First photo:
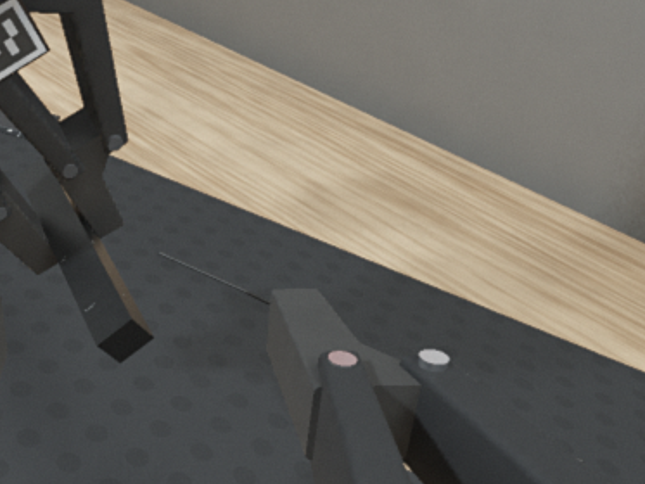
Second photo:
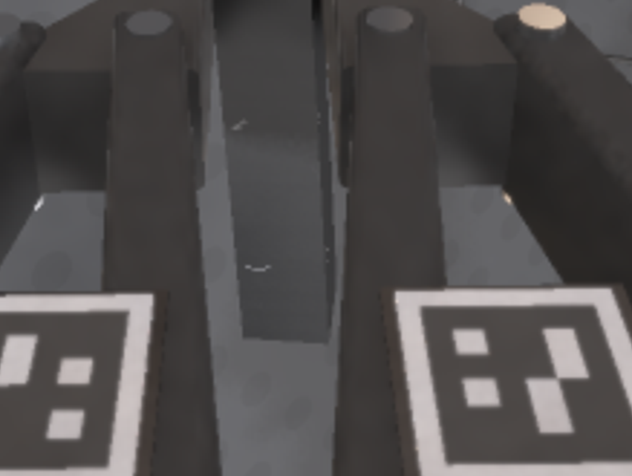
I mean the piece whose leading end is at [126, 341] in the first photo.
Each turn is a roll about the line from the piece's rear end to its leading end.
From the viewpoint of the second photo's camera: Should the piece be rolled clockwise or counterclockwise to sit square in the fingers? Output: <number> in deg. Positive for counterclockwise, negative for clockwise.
9

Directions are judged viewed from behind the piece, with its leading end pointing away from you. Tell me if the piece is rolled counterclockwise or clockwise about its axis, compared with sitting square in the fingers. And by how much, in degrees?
Clockwise, 9°

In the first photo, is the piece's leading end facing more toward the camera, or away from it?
Toward
